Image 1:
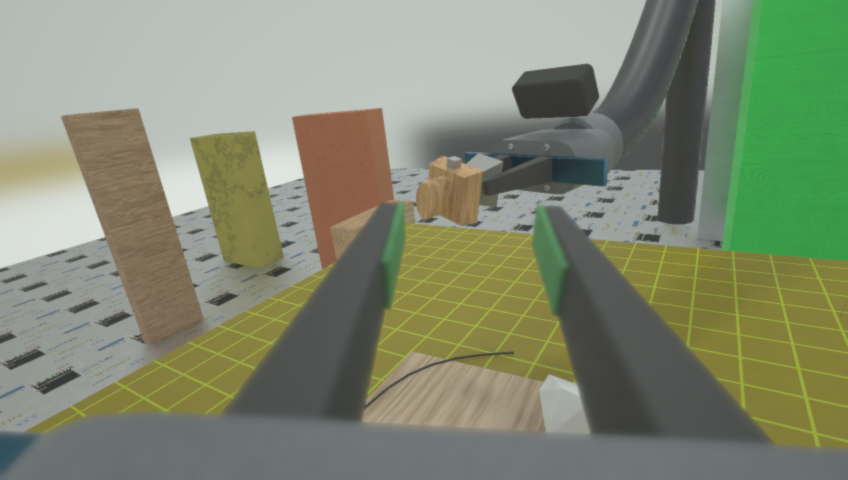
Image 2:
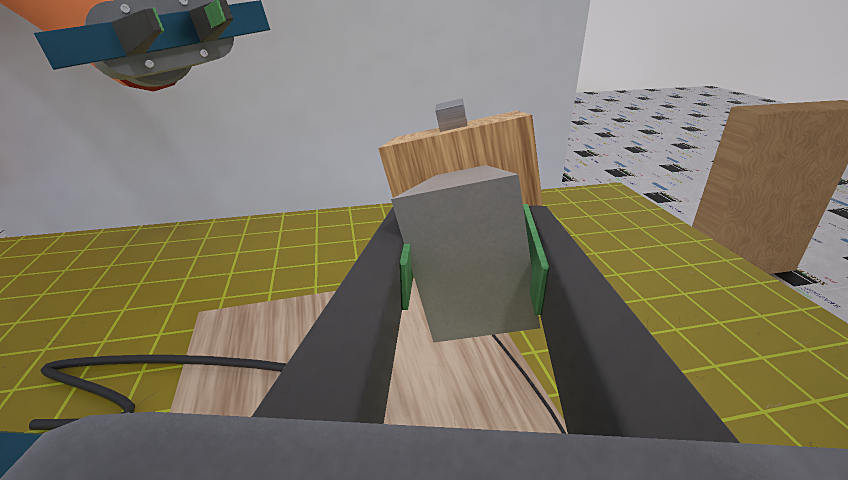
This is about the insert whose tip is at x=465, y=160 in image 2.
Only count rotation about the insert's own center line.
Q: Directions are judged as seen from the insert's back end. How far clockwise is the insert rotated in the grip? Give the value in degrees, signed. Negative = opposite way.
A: -13.1
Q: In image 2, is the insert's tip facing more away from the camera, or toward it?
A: away
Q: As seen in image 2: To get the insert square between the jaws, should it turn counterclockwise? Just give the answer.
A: no
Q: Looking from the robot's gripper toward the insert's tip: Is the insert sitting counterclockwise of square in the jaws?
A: yes
